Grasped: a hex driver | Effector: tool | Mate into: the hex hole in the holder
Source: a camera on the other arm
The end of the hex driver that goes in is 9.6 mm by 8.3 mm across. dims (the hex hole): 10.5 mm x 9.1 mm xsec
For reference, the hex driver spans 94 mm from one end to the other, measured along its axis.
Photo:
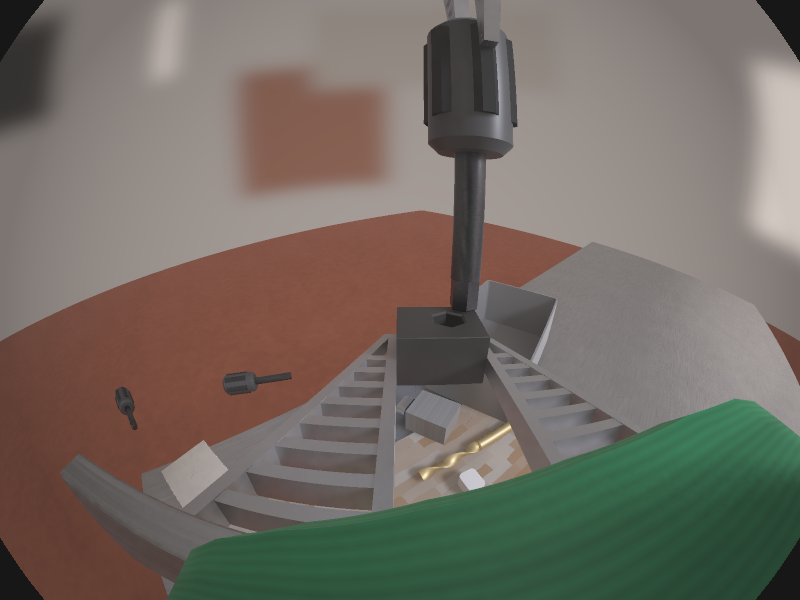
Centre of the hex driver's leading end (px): (463, 307)
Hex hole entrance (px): (448, 318)
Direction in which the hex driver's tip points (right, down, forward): [-0.01, 0.94, 0.33]
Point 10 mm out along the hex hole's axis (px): (450, 287)

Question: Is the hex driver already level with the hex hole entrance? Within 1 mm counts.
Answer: Yes
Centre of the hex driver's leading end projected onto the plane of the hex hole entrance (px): (462, 308)

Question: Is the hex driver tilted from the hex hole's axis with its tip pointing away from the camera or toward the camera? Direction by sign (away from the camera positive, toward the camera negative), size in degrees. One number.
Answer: -2

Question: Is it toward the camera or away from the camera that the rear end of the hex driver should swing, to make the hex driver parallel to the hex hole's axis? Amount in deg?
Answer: Toward, 2°

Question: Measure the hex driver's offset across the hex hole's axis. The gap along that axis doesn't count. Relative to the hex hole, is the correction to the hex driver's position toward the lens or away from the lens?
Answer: Toward the lens

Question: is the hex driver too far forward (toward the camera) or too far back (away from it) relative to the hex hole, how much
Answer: too far back, 8.7 mm
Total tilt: 2°
